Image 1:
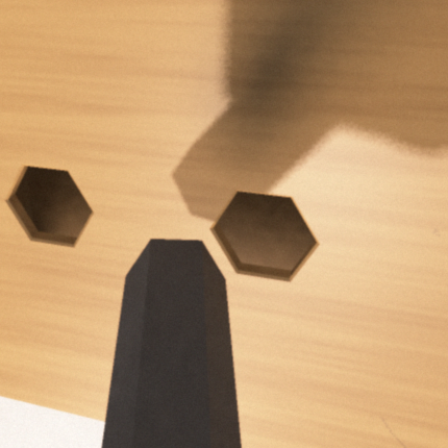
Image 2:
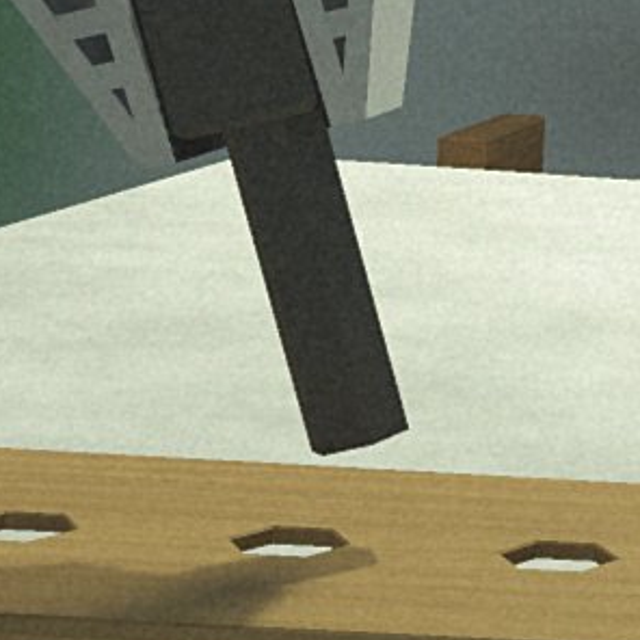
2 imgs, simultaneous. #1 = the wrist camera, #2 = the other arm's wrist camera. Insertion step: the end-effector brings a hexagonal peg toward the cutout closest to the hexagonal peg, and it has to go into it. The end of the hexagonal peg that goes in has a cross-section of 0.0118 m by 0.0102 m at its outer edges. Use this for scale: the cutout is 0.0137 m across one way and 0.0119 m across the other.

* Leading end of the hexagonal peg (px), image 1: (175, 277)
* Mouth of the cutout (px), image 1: (263, 236)
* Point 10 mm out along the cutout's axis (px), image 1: (247, 279)
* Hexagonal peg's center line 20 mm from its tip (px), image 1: (172, 405)
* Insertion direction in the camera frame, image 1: [0.33, -0.30, 0.90]
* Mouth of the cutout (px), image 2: (288, 540)
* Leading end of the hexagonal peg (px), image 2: (360, 440)
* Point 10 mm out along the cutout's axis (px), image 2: (291, 456)
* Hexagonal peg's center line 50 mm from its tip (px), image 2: (244, 20)
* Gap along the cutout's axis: 12.5 mm
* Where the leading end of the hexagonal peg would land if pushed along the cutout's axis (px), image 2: (356, 545)
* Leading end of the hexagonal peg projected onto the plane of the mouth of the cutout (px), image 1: (203, 224)

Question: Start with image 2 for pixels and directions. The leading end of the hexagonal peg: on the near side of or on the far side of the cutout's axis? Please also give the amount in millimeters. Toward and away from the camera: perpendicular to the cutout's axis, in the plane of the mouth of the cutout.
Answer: Near side, 2.3 mm

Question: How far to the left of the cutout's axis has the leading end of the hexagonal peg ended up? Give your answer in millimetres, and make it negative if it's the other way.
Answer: -7.7

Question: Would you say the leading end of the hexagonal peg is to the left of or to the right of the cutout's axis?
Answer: Right

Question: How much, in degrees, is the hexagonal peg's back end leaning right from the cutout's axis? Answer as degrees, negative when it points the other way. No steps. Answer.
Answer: -16

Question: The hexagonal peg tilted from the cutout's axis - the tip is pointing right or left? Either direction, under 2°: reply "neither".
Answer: Right

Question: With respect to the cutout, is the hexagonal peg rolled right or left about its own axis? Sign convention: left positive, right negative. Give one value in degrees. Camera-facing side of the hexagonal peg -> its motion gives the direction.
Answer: +3
